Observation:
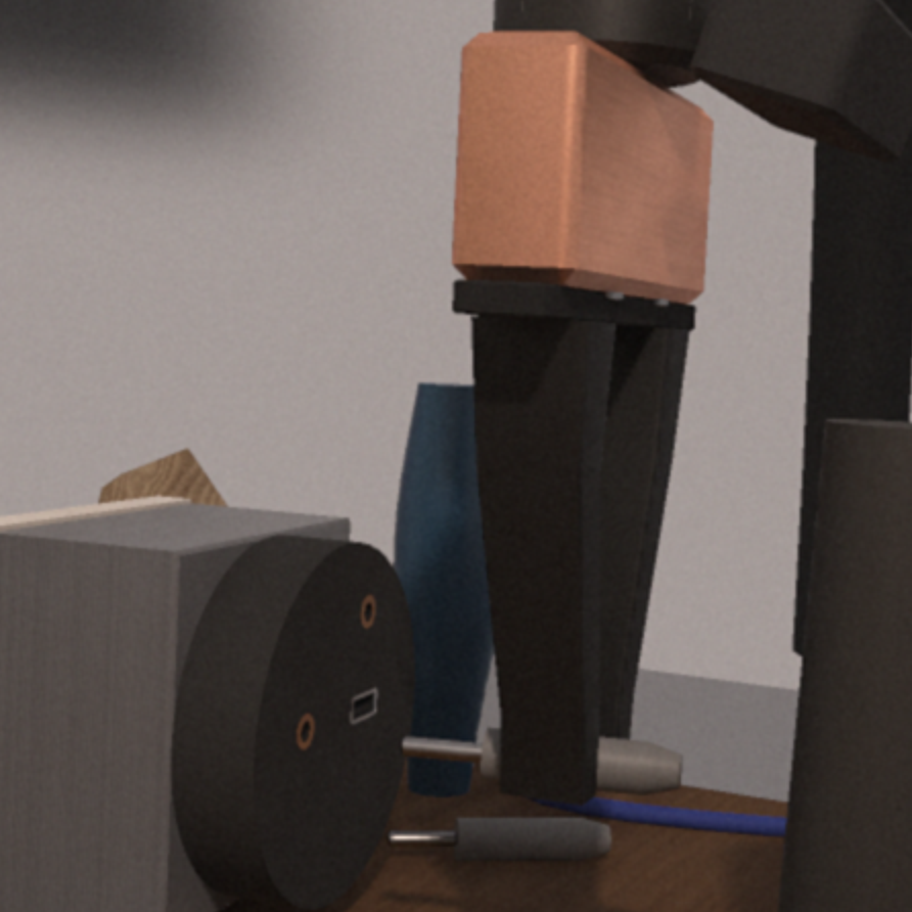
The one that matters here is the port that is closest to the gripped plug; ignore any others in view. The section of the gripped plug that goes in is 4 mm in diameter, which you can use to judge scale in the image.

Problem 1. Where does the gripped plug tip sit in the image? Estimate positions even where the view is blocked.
(401, 746)

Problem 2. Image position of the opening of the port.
(305, 731)

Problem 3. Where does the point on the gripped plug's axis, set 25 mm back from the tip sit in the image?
(519, 756)

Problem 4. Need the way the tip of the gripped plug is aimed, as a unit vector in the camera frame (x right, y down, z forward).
[-0.99, -0.06, 0.16]

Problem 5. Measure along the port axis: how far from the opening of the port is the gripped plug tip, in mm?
23 mm

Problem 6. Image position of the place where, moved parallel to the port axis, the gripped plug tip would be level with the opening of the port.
(305, 732)

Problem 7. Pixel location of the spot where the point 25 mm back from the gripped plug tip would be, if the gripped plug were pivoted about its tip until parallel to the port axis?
(513, 761)

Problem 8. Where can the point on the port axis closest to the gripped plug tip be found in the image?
(401, 745)

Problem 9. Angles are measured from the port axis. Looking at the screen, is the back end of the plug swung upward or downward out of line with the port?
upward

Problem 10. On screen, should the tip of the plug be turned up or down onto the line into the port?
up

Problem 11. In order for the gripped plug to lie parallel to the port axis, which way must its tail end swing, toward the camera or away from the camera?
Toward

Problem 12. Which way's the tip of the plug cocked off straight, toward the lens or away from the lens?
Toward
